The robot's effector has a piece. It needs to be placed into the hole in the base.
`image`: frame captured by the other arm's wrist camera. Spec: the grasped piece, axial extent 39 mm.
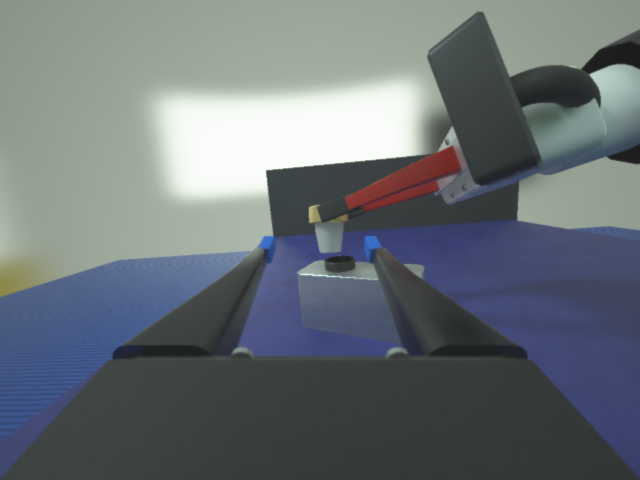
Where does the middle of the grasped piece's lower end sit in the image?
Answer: [330, 252]
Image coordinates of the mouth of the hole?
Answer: [339, 259]
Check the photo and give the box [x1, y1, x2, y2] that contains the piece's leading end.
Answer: [320, 251, 340, 252]
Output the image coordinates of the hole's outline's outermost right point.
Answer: [353, 258]
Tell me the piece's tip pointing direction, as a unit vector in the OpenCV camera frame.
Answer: [0.05, 1.00, 0.01]
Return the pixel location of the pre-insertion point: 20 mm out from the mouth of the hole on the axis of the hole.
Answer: [337, 236]
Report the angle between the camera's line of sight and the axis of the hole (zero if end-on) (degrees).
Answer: 75
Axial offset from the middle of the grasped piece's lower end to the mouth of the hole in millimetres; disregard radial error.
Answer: 7.9 mm
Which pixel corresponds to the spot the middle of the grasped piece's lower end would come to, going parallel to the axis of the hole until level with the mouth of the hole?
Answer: [331, 260]
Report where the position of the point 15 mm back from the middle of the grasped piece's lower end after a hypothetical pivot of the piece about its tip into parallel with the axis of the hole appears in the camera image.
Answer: [329, 234]
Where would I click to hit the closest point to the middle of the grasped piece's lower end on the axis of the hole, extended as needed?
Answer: [338, 250]
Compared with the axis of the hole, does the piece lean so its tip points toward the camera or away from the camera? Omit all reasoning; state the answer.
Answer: Toward
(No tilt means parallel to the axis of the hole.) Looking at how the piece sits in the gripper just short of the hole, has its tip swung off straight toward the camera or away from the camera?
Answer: Its tip has swung 10° toward the camera.
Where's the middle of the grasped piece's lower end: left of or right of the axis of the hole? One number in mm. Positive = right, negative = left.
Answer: -7.2
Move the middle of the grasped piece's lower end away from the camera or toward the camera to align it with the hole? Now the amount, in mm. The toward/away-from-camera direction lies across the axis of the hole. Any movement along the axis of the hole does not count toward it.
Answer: Can't tell exactly from this view: somewhere between 9.0 mm toward and 6.0 mm away. I'd look again from closer, or from another side.
